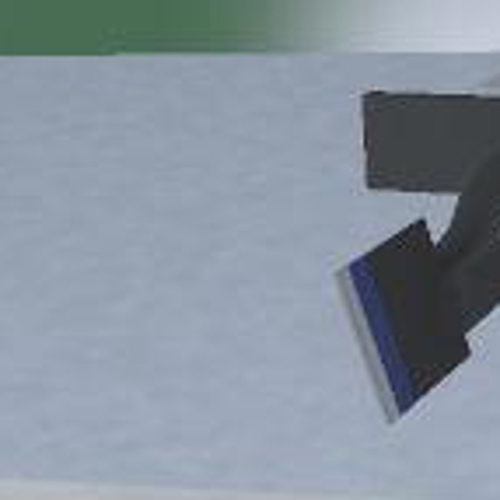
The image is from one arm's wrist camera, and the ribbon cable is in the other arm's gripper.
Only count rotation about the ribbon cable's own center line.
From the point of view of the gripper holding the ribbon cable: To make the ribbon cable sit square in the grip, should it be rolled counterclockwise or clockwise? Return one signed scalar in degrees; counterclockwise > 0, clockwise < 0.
18

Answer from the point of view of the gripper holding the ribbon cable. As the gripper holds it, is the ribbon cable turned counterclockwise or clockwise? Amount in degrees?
18° clockwise

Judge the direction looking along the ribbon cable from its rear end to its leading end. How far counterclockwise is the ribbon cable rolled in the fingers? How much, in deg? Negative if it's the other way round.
-18

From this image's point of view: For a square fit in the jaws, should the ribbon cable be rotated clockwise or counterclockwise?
clockwise
